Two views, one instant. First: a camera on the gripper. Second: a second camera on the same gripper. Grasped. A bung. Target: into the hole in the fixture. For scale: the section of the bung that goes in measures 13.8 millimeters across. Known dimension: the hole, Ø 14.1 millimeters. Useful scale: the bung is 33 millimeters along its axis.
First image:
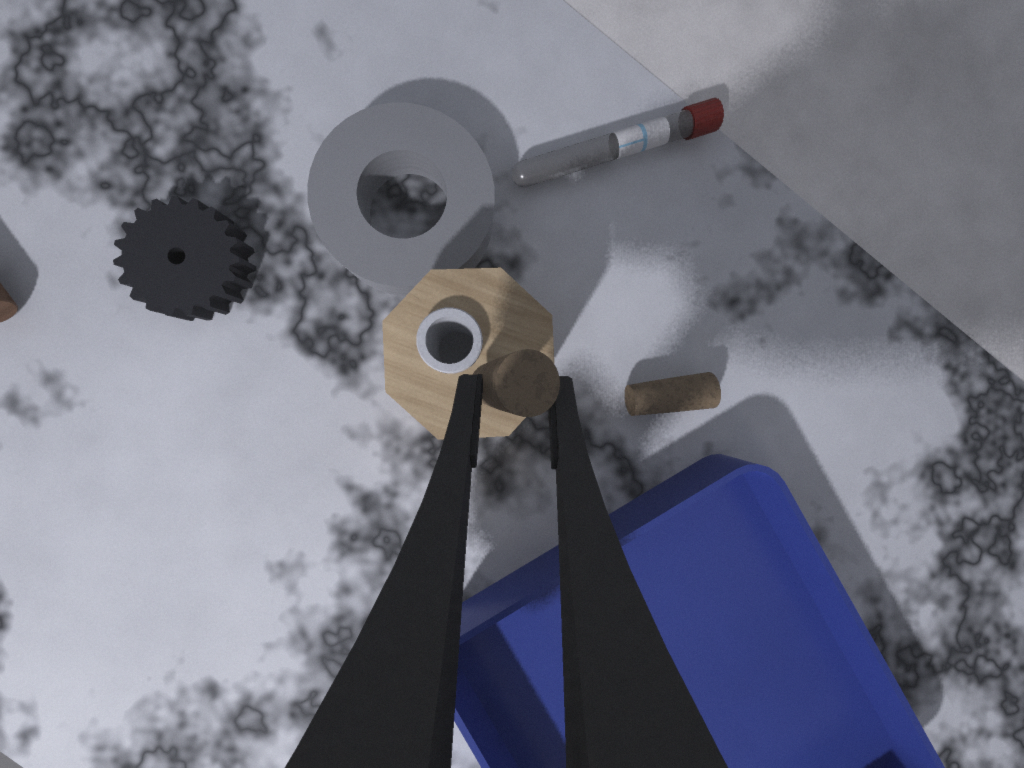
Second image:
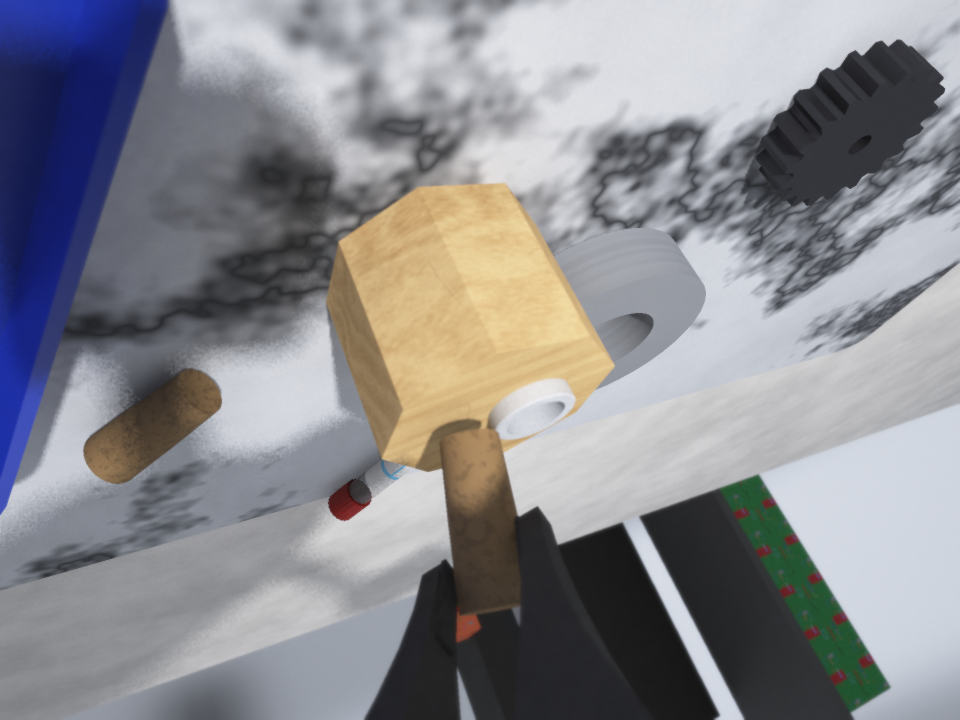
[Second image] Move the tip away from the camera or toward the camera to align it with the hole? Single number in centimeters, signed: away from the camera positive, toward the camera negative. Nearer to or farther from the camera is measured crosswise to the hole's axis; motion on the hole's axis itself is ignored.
1.00
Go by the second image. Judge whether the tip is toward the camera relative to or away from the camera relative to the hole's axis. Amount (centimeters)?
1.00 cm toward
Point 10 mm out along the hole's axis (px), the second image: [555, 458]
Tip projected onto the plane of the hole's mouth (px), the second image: [466, 432]
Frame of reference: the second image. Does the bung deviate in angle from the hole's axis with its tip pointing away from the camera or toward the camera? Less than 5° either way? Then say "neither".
neither
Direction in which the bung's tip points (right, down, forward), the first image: [-0.29, 0.01, 0.96]
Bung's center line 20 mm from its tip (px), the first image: [510, 383]
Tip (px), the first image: [491, 384]
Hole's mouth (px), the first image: [449, 340]
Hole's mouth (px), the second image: [536, 418]
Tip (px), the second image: [469, 439]
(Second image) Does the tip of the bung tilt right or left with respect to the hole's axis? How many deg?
13.1° right
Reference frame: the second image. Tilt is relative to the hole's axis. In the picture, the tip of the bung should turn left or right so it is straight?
left
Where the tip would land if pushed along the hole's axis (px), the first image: [491, 384]
